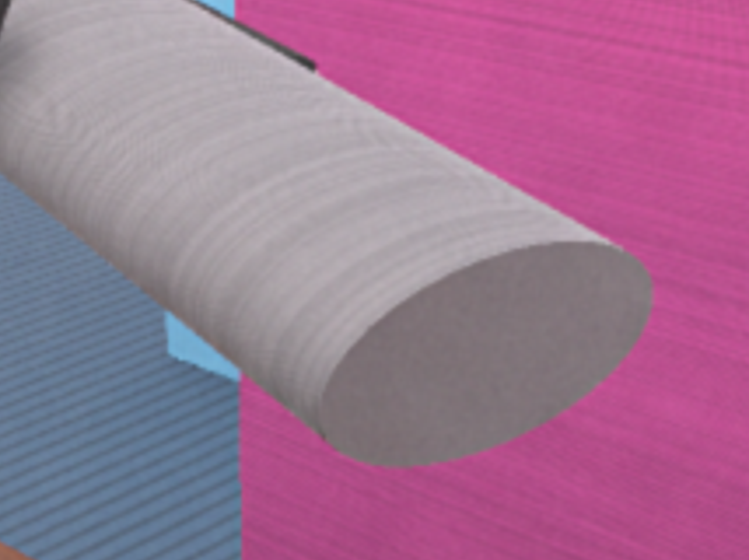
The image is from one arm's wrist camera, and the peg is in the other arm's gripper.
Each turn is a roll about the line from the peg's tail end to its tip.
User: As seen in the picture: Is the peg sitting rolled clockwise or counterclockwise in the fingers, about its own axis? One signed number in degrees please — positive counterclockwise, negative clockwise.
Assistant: 20
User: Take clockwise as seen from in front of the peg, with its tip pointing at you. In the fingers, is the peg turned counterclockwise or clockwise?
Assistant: Counterclockwise
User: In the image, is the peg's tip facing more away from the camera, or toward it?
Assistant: Toward
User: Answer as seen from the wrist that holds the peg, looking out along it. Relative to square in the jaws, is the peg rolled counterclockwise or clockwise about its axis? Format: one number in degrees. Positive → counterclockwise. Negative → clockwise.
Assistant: -20
